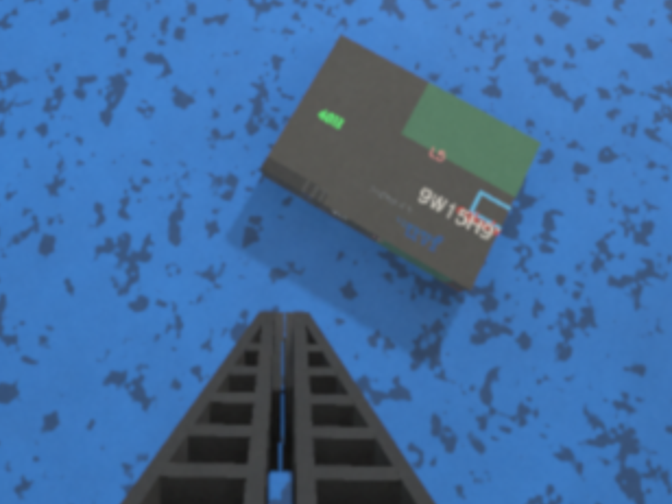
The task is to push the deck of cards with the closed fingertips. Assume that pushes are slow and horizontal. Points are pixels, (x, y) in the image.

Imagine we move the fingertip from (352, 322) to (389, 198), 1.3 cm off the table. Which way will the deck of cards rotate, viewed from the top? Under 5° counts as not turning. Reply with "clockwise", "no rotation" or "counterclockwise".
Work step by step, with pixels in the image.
In the image, it goes mostly up.
The center of mass is at (398, 159).
The push's line passes through the center of mass.
Pushing up, through the center of mass, slides it with almost no turn.
Answer: no rotation
